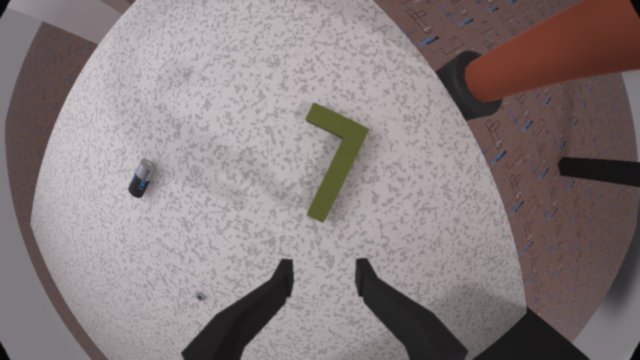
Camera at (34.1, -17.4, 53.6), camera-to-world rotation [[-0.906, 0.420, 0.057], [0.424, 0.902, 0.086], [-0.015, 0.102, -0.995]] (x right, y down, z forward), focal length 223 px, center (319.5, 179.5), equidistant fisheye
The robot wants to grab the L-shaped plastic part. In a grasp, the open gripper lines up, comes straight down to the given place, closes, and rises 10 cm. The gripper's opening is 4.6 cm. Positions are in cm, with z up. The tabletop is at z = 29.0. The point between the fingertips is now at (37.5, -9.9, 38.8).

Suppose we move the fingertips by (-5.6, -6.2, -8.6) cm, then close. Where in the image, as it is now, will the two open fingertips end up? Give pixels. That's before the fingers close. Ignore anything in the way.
(325, 160) and (368, 160)

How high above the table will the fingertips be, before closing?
1.1 cm

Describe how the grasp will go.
It's held firmly, and lifts cleanly.
